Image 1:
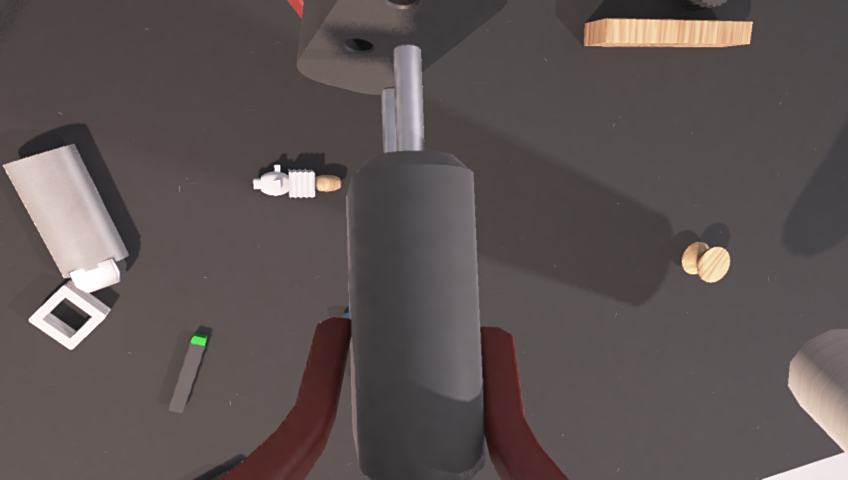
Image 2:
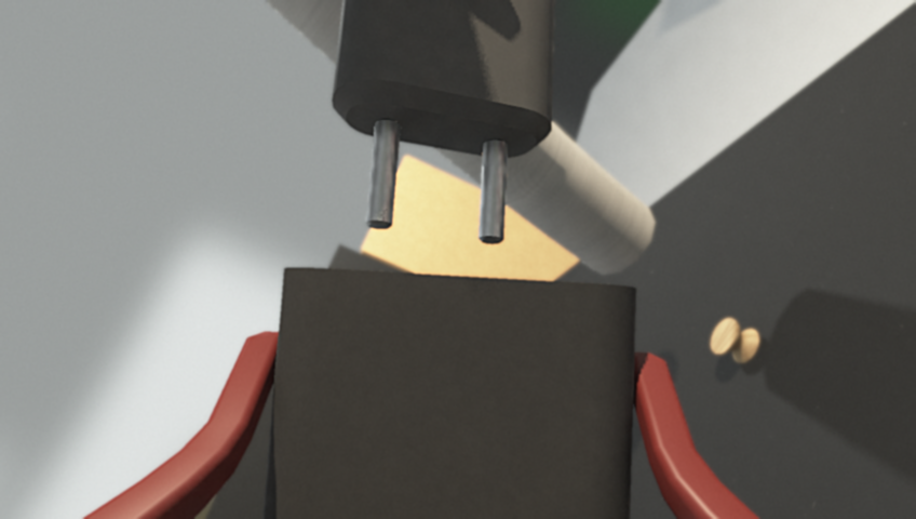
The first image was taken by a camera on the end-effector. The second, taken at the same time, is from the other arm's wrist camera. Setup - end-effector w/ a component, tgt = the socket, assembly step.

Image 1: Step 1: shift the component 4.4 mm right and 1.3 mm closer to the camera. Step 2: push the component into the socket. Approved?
No. That move goes the wrong way. Tilt the component's rear end 7° left and 3° closer to the camera, pivoting on its tip. Roll it 17° clockwise, as seen from its rear end. Shift the component 4.4 mm left and 1.3 mm closer to the camera. Then guide it straight in.
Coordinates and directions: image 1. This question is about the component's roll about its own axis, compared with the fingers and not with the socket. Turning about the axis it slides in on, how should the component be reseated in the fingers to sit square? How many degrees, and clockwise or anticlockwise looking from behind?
10 degrees anticlockwise
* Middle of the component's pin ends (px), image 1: (399, 70)
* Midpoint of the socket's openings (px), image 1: (377, 24)
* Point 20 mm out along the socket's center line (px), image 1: (367, 136)
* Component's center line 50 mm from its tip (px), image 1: (408, 362)
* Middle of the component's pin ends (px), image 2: (436, 234)
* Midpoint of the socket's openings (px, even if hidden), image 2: (434, 277)
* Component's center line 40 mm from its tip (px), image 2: (451, 18)
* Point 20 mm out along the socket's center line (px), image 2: (442, 151)
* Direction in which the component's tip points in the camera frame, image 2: [-0.06, 0.97, -0.22]
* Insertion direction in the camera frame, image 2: [-0.06, 0.99, -0.09]
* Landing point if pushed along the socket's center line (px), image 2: (433, 279)
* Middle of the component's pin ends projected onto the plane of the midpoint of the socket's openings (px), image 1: (402, 31)
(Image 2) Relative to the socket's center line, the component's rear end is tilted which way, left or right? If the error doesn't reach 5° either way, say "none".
none
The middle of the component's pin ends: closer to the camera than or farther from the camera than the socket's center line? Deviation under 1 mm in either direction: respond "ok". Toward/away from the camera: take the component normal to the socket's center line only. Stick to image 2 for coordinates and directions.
Farther
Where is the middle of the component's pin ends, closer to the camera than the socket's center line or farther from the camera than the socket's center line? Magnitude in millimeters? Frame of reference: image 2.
Farther, 4.5 mm
